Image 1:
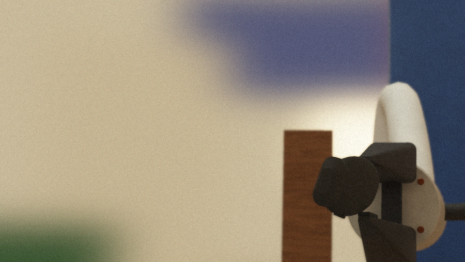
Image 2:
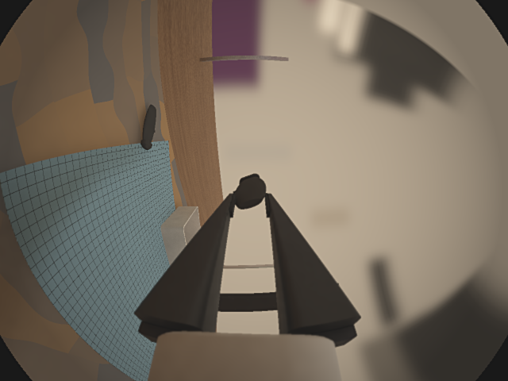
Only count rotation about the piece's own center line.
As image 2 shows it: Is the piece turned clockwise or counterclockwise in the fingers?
Counterclockwise

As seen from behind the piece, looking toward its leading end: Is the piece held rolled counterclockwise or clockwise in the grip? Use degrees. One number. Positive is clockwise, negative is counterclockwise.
-20
